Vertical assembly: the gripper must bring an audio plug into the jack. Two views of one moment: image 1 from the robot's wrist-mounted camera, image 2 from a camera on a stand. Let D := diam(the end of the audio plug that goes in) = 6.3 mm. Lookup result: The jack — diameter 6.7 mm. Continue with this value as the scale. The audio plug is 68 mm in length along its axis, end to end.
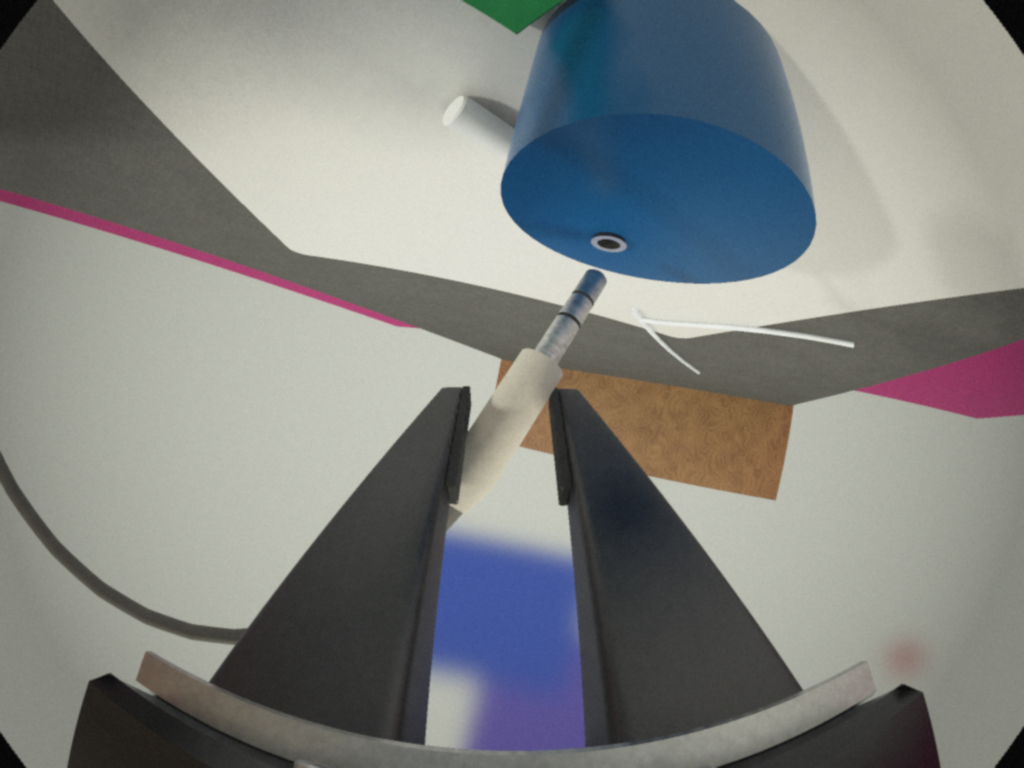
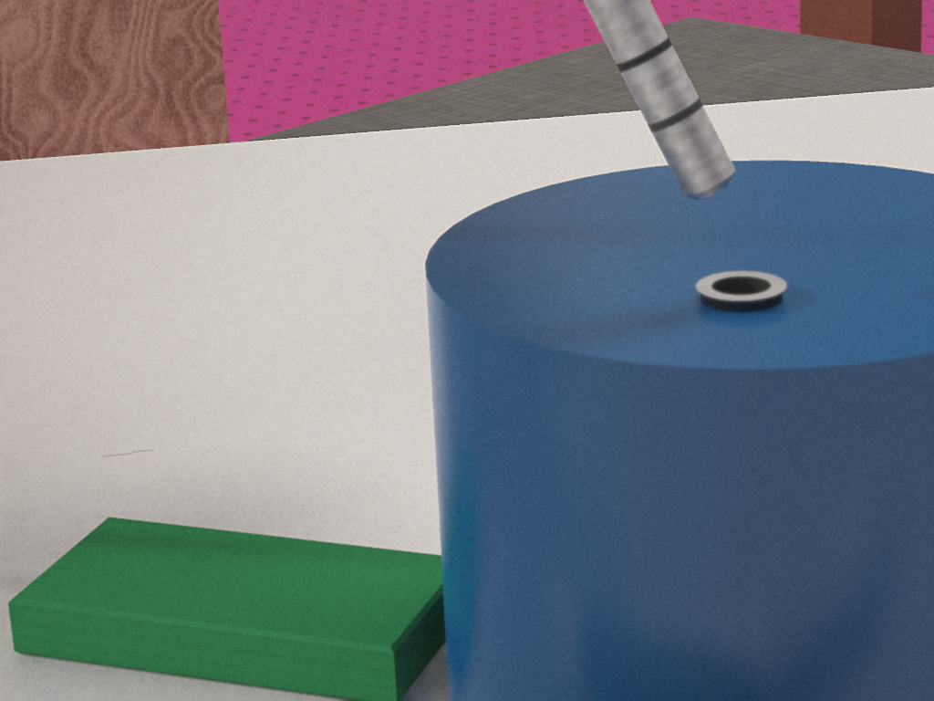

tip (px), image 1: (597, 275)
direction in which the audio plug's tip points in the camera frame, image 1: [0.53, -0.81, 0.26]
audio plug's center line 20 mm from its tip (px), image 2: (631, 29)
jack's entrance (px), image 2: (741, 285)
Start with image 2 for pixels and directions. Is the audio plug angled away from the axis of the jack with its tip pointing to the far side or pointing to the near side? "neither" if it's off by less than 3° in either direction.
near side
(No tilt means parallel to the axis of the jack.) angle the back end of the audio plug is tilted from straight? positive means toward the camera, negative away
-5°
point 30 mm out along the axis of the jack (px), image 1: (593, 347)
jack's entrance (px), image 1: (608, 244)
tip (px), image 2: (713, 190)
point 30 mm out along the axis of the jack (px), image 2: (739, 21)
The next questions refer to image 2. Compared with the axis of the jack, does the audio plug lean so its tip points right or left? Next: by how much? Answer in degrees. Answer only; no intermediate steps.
right, 26°
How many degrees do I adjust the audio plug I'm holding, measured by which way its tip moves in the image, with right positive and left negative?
-26°
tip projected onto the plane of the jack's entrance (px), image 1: (602, 239)
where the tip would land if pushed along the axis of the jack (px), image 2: (714, 283)
